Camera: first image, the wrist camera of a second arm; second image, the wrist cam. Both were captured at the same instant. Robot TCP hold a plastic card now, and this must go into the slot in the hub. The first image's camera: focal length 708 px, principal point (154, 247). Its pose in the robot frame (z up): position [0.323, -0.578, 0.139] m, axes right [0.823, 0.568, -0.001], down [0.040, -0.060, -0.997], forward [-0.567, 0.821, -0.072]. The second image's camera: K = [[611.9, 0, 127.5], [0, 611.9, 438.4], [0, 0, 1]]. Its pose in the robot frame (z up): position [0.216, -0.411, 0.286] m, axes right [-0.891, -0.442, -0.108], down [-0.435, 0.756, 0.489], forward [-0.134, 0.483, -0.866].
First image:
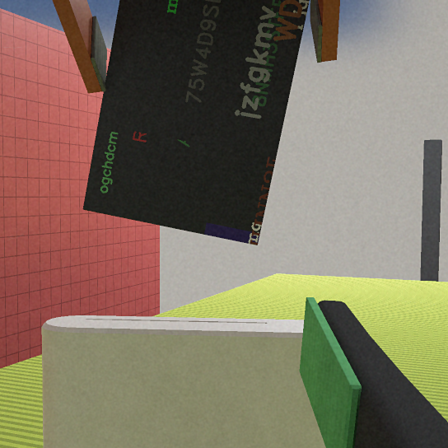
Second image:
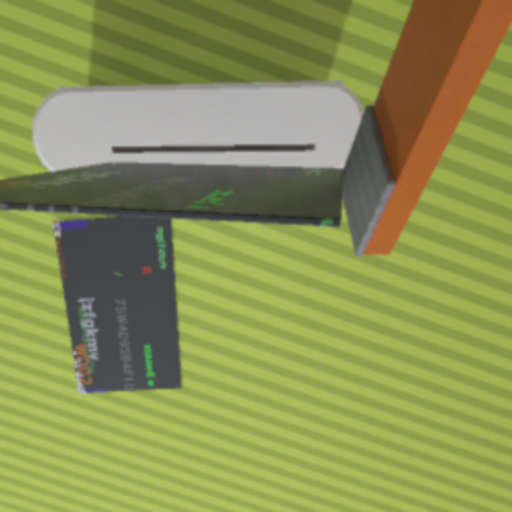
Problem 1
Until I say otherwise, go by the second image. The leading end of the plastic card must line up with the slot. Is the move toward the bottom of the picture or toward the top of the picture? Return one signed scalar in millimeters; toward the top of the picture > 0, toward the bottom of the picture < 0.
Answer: 1.8
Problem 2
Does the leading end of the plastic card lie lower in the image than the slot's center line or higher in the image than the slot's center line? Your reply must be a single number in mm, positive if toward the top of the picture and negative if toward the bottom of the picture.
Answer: -1.8
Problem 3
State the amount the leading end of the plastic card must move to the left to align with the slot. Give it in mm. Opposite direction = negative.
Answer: 2.1
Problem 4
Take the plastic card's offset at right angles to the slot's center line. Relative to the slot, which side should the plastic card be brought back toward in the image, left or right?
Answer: Left
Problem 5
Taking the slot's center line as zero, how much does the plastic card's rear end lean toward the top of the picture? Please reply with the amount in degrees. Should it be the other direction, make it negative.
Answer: 2
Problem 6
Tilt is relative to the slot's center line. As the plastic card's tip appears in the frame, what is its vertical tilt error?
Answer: Tip tilted down
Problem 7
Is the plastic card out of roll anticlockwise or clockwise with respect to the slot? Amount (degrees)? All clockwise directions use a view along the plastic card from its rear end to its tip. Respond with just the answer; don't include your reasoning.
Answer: Clockwise, 1°
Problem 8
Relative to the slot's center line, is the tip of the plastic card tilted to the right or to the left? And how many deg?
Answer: Right, 11°
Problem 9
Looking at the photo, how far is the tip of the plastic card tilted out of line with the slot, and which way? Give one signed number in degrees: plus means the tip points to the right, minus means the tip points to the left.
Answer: 11°
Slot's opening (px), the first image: (174, 320)
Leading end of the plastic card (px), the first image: (168, 227)
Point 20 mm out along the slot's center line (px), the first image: (175, 254)
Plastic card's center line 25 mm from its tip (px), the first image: (184, 144)
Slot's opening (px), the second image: (211, 148)
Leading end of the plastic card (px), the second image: (221, 166)
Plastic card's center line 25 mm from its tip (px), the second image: (200, 174)
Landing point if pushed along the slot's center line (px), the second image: (219, 155)
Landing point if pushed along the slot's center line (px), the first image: (168, 319)
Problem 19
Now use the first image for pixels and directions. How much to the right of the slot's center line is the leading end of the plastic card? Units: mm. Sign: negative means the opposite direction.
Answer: -1.8
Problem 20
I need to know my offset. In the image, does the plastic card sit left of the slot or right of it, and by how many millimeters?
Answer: Left of it, 1.8 mm
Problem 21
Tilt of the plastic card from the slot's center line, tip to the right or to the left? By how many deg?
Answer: Left, 11°
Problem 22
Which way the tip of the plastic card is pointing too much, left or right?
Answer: It points too much to the left.
